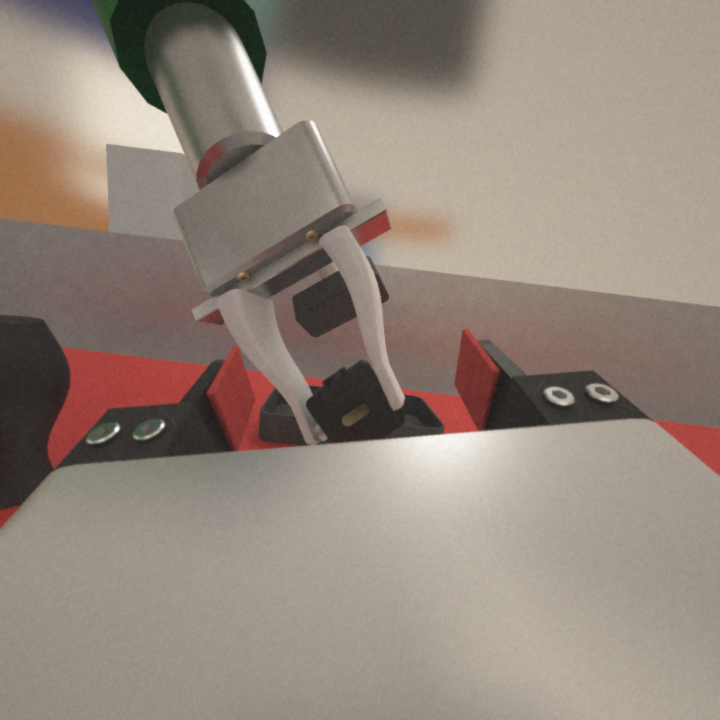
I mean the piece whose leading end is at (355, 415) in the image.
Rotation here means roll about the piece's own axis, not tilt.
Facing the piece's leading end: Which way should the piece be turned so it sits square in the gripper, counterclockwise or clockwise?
Clockwise

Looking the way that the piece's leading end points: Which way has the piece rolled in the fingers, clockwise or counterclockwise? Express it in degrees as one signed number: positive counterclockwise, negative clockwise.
-7.9

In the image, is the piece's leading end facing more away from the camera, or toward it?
Toward

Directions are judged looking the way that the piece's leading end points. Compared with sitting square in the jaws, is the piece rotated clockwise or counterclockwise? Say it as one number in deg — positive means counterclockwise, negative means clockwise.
-7.9

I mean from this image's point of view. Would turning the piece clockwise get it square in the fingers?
Yes
